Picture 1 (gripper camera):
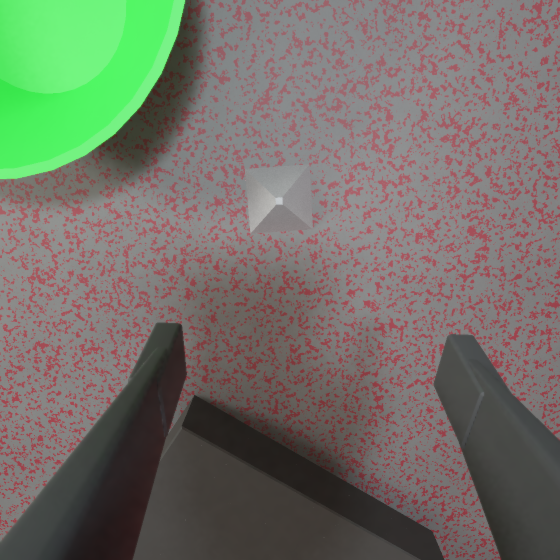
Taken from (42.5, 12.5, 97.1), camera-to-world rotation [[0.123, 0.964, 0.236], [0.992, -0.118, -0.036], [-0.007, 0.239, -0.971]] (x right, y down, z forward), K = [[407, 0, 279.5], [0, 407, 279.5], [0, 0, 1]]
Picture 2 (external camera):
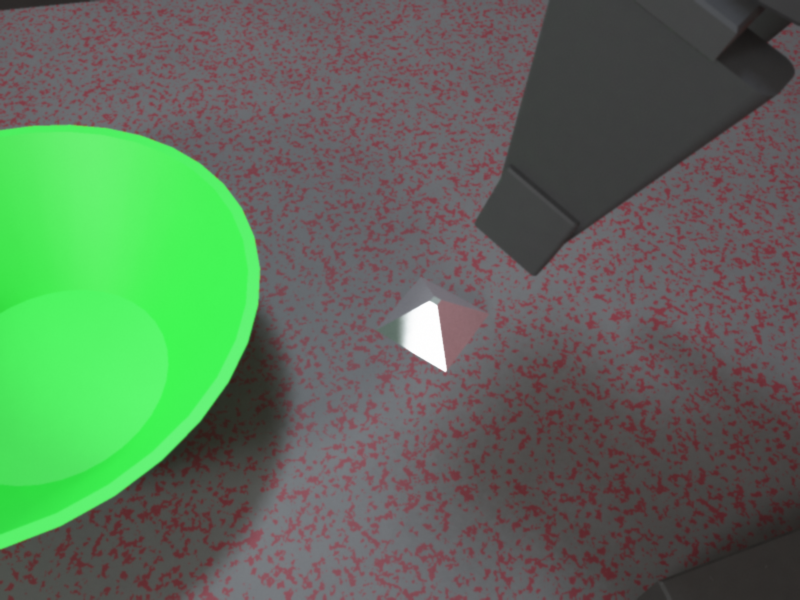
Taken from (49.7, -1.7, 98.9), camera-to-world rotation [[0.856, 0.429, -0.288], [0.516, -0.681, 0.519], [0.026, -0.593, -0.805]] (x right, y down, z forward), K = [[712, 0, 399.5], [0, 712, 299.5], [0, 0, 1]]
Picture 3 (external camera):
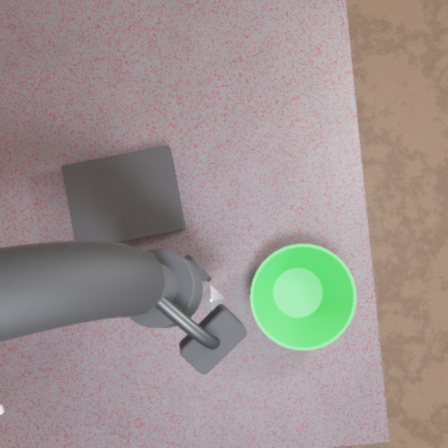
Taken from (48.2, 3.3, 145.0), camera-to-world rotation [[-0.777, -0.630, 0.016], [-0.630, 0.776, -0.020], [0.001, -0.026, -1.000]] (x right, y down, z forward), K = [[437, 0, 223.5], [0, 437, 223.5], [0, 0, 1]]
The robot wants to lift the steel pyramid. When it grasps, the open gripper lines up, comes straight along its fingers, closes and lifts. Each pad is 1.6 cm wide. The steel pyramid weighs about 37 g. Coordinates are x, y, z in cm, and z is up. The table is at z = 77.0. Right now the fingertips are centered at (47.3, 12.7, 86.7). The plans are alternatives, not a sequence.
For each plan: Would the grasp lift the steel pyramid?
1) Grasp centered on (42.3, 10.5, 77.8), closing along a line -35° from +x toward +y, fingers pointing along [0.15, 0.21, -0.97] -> No.
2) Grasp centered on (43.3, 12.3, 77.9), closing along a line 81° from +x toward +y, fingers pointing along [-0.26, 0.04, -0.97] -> No.
